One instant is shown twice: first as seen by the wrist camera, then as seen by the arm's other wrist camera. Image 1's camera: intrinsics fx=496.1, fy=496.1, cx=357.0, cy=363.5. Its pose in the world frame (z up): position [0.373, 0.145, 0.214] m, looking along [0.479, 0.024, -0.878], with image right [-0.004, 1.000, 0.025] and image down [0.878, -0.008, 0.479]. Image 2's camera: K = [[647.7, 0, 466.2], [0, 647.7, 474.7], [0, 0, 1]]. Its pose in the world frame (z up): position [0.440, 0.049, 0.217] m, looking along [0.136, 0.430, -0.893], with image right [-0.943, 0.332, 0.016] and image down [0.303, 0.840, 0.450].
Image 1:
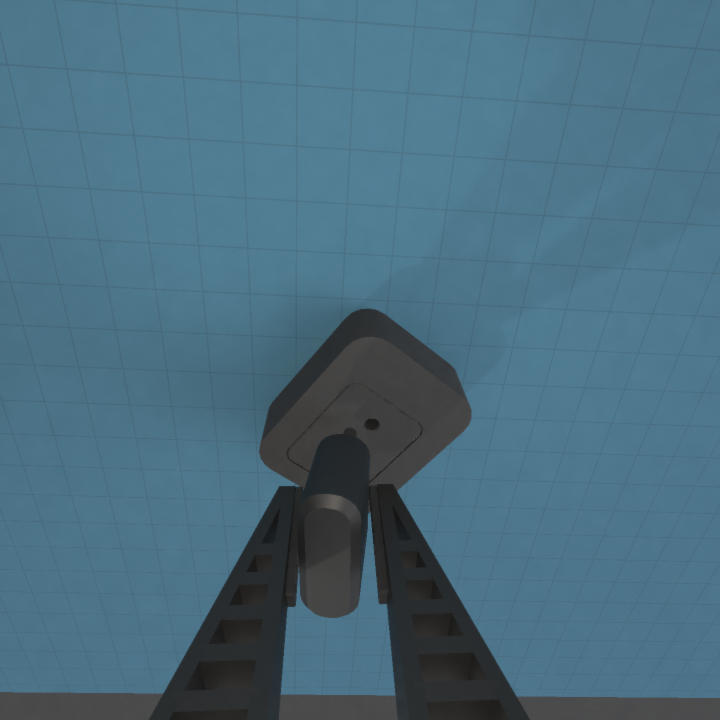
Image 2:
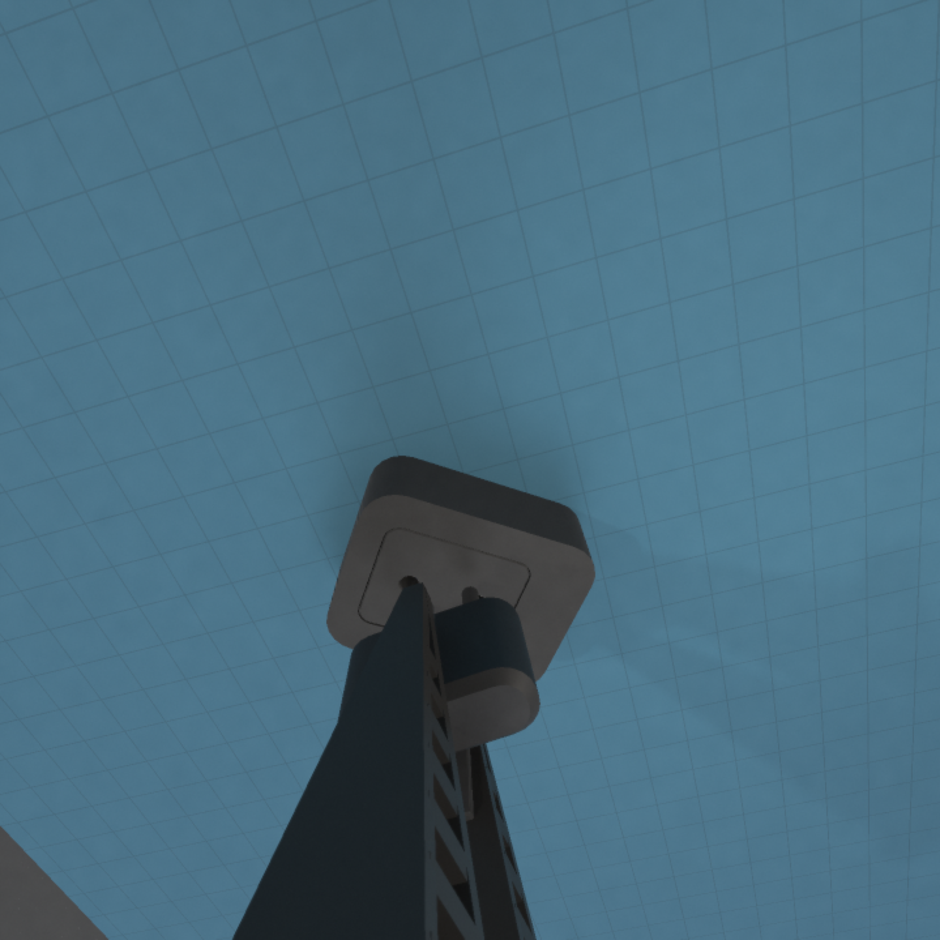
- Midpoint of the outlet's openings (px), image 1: [353, 442]
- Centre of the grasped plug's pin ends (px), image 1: [350, 456]
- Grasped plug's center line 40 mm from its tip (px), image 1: [332, 543]
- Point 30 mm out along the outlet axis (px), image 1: [355, 506]
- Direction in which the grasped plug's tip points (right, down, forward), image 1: [0.10, -0.40, 0.91]
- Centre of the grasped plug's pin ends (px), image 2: [435, 604]
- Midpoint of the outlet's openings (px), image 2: [443, 593]
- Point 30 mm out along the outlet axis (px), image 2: [440, 674]
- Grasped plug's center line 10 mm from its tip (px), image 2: [435, 625]
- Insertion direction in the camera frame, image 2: [-0.02, -0.45, 0.89]
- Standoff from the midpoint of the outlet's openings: 5.6 mm
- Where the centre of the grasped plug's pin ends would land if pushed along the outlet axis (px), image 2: [436, 591]
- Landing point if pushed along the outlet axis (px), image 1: [349, 446]
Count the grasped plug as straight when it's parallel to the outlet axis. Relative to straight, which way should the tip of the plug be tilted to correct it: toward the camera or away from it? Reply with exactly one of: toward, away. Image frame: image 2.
toward
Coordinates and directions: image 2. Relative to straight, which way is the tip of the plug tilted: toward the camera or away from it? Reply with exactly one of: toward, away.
away
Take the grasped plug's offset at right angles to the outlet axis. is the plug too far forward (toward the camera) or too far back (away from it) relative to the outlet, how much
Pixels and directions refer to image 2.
too far forward, 0.7 mm
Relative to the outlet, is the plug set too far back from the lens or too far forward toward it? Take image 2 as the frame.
Too far forward toward the lens, 0.7 mm.
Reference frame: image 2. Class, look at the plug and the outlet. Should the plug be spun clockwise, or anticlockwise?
clockwise
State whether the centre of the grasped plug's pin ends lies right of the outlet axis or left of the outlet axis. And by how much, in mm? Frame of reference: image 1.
Left, 1.4 mm
